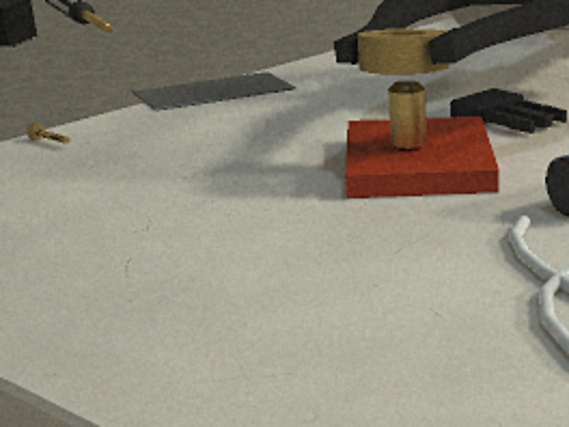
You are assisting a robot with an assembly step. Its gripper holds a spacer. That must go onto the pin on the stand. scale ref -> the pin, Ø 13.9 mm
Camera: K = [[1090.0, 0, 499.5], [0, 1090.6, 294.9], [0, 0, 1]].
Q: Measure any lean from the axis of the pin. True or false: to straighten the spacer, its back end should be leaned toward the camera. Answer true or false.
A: true

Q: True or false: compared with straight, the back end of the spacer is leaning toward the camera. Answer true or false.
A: false

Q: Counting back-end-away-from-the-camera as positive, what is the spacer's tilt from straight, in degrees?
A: 7 degrees
